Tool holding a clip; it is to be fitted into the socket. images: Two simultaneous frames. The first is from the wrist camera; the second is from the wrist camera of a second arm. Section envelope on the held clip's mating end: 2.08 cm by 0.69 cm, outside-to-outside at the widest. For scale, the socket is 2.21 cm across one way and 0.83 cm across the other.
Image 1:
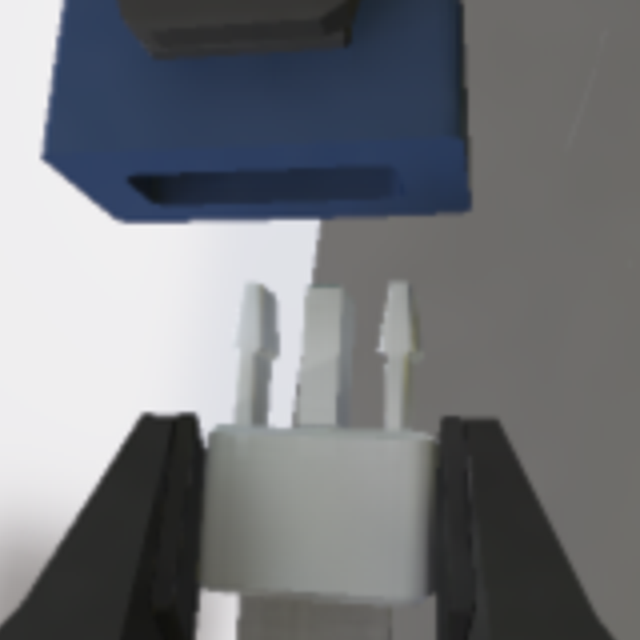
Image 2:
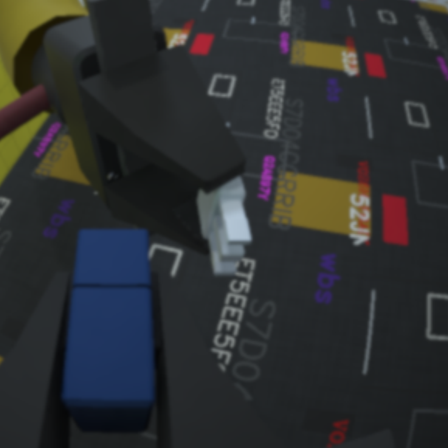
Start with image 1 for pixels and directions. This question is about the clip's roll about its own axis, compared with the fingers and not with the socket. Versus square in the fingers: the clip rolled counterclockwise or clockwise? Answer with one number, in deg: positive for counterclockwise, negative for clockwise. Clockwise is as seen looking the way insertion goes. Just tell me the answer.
12
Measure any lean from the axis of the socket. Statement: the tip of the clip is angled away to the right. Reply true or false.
true
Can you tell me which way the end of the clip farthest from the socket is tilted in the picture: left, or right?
Left
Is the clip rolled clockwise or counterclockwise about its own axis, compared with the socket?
counterclockwise
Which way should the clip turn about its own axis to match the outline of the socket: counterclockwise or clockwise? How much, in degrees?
clockwise, 3°
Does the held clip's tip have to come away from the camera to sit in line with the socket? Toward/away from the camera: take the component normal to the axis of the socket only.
no
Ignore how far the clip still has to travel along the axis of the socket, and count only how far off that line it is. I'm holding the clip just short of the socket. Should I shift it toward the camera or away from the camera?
I should shift it toward the camera.
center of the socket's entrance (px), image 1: [265, 187]
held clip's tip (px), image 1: [331, 289]
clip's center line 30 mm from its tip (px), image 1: [316, 556]
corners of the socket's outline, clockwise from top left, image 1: [119, 174], [396, 164], [407, 197], [153, 206]
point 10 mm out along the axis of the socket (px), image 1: [261, 308]
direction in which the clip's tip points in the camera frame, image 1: [0.05, -0.91, 0.41]
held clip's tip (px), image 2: [232, 258]
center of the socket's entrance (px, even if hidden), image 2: [114, 264]
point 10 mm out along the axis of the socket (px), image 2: [115, 238]
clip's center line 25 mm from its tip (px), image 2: [219, 198]
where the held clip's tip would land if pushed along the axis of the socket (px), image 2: [232, 260]
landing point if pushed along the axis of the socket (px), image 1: [331, 285]
